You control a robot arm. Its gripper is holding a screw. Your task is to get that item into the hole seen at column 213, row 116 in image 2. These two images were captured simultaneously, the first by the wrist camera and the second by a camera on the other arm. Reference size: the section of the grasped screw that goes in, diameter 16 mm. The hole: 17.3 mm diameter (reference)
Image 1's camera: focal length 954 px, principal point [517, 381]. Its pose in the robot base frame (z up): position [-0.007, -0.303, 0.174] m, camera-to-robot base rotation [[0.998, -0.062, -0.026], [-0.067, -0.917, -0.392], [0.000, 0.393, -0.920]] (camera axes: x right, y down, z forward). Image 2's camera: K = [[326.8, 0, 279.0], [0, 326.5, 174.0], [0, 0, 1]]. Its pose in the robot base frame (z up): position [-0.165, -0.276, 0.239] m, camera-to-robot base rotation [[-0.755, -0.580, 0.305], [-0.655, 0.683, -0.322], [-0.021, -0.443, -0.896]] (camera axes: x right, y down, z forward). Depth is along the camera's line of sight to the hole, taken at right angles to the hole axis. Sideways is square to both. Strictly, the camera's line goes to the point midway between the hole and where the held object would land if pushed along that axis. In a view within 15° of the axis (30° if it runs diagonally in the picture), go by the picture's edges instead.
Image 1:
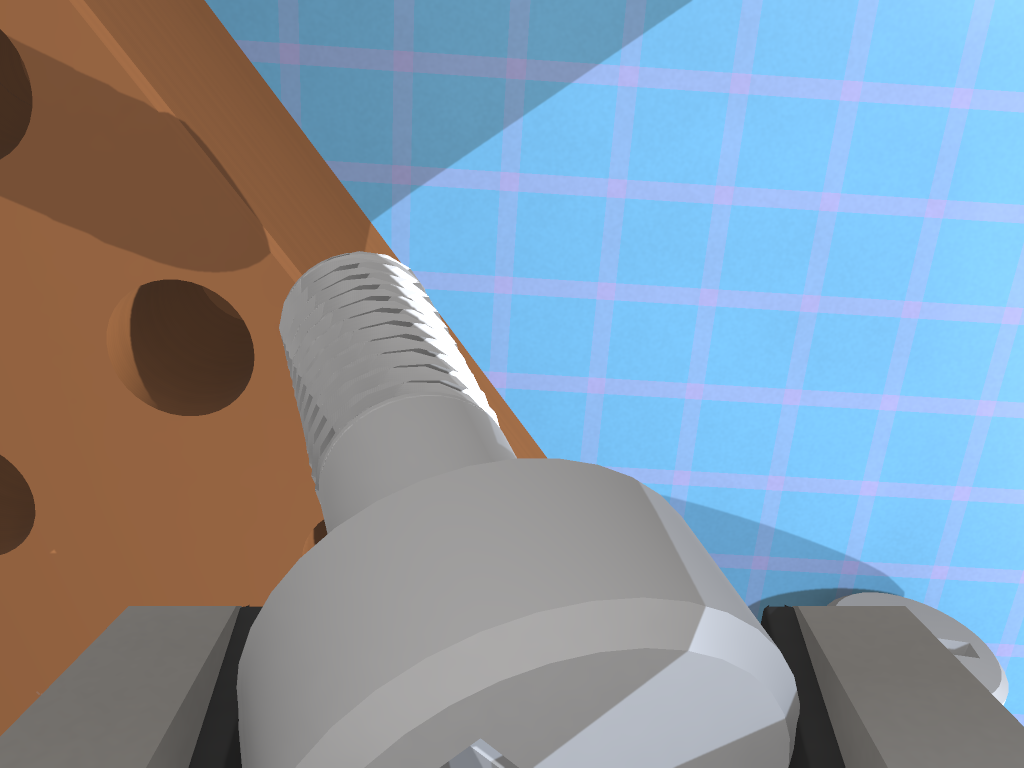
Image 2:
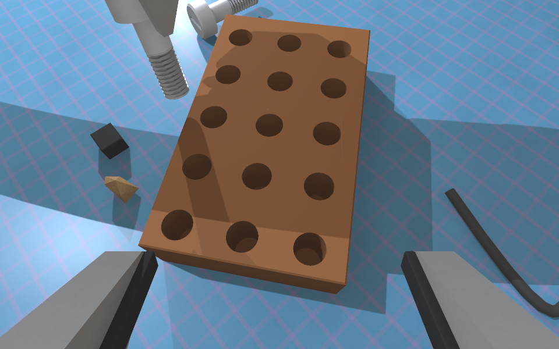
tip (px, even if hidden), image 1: [355, 319]
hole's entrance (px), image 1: [180, 349]
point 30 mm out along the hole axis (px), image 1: [71, 472]
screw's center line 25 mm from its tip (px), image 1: [407, 453]
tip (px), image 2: [177, 93]
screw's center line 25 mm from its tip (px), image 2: [161, 54]
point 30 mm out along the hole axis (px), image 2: [202, 84]
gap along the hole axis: 10.7 mm
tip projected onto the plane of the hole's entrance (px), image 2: [182, 104]
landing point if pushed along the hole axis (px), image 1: [370, 288]

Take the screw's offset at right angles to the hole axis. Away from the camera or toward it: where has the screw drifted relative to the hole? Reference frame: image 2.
Away from it

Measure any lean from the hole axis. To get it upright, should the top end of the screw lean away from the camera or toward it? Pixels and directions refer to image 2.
toward

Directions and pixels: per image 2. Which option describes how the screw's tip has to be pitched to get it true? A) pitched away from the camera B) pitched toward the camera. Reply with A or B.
A
